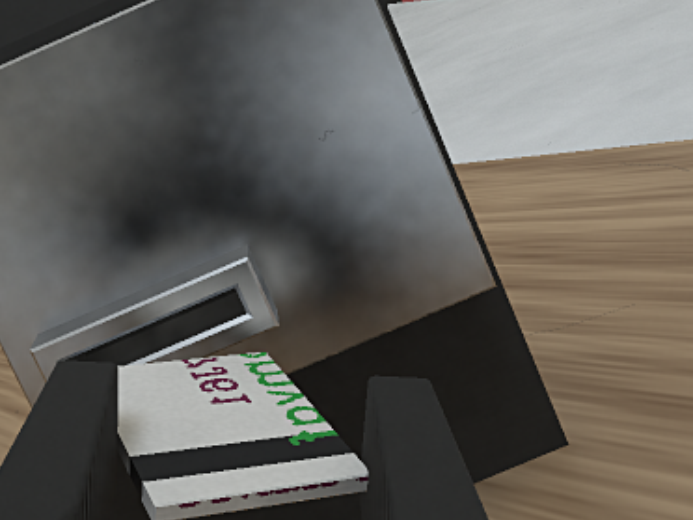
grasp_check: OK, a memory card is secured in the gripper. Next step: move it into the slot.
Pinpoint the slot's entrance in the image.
[154, 339]

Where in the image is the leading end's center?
[177, 367]

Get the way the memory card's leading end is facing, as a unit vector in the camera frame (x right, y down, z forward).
[-0.35, -0.24, 0.91]

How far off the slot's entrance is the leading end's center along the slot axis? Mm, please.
8.4 mm

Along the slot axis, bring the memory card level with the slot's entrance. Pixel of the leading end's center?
[180, 344]

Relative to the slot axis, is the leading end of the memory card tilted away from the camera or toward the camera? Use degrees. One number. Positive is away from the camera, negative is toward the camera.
-1

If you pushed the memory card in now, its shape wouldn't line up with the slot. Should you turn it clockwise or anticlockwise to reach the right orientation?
Turn it anticlockwise.

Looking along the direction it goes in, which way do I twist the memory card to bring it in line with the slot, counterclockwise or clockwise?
Twist it 26° counterclockwise.

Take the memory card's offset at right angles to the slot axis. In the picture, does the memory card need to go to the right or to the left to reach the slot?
It needs to go to the left.

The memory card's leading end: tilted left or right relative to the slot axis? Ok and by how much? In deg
left, 20 deg

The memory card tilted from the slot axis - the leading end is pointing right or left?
left

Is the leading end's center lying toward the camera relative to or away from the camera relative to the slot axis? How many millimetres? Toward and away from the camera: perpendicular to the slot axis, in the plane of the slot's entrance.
away, 0.2 mm
